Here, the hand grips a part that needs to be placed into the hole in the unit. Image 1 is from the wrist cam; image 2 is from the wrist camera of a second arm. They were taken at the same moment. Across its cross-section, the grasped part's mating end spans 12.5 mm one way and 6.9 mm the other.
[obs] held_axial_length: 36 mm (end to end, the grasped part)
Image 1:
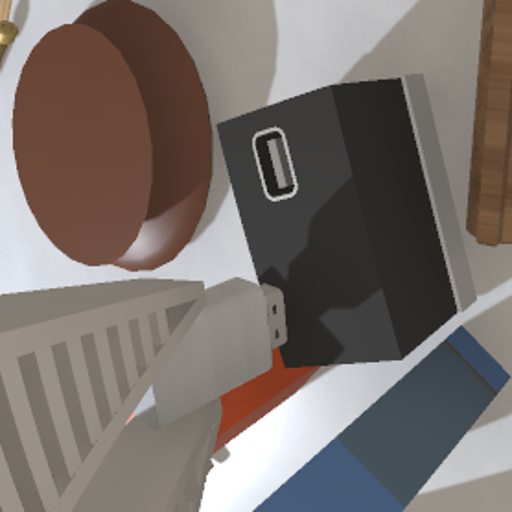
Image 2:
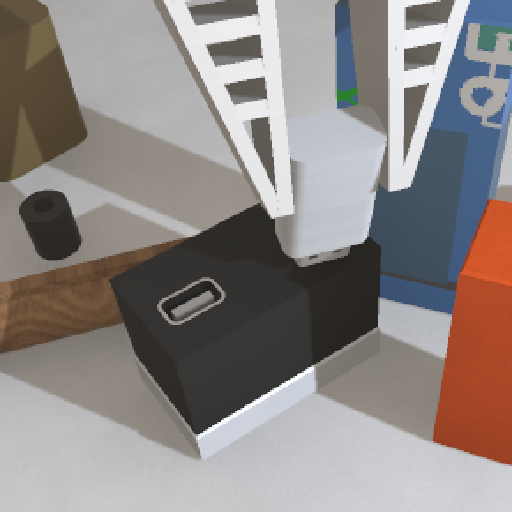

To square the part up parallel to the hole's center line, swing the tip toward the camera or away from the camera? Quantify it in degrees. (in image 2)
Toward, 10°
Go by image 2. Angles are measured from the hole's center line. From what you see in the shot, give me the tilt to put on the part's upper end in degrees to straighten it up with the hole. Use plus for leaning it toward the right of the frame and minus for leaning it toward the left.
-4°
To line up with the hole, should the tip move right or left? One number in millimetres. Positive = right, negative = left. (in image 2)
-29.9
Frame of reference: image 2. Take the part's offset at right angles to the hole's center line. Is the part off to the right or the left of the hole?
It's off to the right.
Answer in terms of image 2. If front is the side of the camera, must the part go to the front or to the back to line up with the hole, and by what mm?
To the front, 7.0 mm.
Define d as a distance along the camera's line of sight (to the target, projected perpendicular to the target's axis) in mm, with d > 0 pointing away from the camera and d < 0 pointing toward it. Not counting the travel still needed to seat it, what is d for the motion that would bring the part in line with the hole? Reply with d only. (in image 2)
-7.0
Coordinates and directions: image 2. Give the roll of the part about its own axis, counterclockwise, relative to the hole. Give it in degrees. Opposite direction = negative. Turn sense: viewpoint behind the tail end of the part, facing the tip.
-18
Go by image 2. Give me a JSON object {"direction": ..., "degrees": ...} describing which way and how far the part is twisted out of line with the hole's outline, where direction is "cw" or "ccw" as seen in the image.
{"direction": "cw", "degrees": 18}
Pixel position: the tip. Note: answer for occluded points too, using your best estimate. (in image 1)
x=274, y=313
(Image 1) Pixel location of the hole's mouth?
x=274, y=164
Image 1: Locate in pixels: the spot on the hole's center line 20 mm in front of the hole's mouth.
x=207, y=182
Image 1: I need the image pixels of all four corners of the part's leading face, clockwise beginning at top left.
x=261, y=281, x=283, y=289, x=288, y=344, x=266, y=335
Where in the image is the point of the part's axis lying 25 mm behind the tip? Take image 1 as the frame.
x=180, y=357
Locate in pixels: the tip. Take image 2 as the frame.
x=319, y=250
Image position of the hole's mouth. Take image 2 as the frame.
x=191, y=300
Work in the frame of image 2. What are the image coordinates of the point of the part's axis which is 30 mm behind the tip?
x=330, y=154
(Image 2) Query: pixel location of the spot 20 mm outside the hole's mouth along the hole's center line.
x=175, y=234
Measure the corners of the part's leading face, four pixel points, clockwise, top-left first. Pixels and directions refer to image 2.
x=288, y=244, x=340, y=232, x=350, y=255, x=297, y=268
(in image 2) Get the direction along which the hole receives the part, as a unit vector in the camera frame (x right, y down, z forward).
[0.07, 0.60, 0.80]
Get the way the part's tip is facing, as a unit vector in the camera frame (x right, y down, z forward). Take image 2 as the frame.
[-0.03, 0.47, 0.88]
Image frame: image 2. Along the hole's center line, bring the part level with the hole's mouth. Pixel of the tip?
x=319, y=261
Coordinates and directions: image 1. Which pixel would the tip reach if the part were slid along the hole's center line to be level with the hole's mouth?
x=284, y=307
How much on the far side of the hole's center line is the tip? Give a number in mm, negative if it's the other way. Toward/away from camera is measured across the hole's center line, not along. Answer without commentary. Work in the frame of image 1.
+12.0
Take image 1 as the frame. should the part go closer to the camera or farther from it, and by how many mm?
closer to the camera, 12.0 mm
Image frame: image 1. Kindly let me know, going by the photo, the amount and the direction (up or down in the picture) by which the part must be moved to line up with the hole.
Up, 28.3 mm
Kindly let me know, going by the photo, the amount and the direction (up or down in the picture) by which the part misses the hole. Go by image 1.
Down, 28.3 mm
